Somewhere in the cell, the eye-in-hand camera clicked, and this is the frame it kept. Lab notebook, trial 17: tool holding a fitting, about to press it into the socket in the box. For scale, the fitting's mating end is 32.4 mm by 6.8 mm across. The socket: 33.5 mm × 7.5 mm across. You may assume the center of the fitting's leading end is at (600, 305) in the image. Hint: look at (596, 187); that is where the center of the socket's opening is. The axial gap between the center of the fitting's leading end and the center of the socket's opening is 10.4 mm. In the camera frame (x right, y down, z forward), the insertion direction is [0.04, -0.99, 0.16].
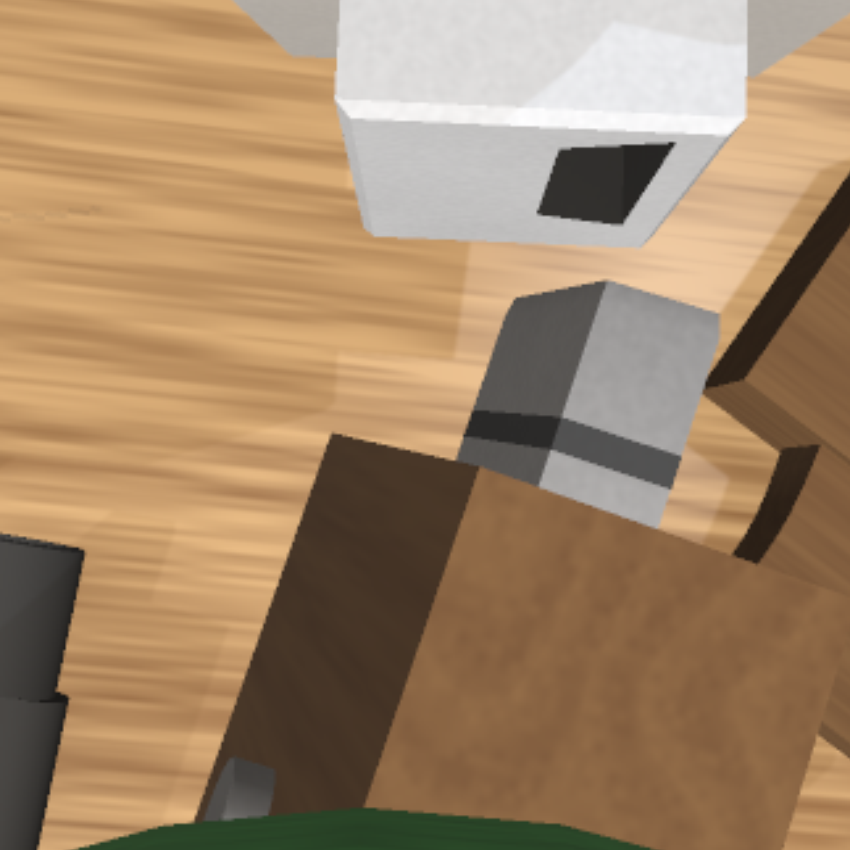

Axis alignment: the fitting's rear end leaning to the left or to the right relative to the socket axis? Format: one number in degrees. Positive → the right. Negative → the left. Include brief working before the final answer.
Tip at (600, 305)
30 mm back along its center line: (457, 732)
If it were straight, that would be at (586, 757)
The difference has a component of 130.1 px to the left
At about 15.15 px/mm, that's 130.1 / 15.15 = 8.6 mm
Its rear end leans asin(8.6 / 30) = 17° that way, so its tip points to the right
Answer: -17
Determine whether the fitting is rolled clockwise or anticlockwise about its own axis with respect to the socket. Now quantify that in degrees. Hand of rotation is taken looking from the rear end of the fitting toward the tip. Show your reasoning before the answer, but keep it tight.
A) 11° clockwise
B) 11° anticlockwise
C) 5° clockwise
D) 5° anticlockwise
Across its tip, its midline runs from (556, 289) to (643, 322)
Matched to the socket, that would run from (555, 290) to (645, 321)
So it's rolled about 11° clockwise
Answer: A
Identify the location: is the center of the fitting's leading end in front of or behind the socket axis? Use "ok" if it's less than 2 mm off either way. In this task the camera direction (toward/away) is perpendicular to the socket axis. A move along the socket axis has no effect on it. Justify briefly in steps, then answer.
Tip at (600, 305), socket at (596, 187)
Gap along the axis ≈ 10.4 mm
Pushed straight in, it lands at (604, 157)
Its miss has a component of 29.8 px toward the viewer
Scale that way ≈ 2.73 px/mm
Offset = 29.8 / 2.73 = 10.9 mm
Answer: In front
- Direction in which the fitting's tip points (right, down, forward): [0.33, -0.93, 0.14]
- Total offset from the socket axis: 10.9 mm
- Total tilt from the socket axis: 17°
